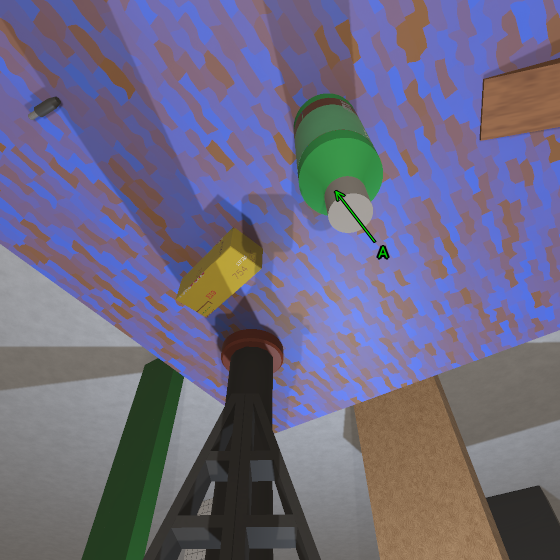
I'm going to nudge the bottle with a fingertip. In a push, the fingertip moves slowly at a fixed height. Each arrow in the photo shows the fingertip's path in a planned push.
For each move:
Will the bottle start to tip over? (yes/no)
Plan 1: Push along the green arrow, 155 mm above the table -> yes
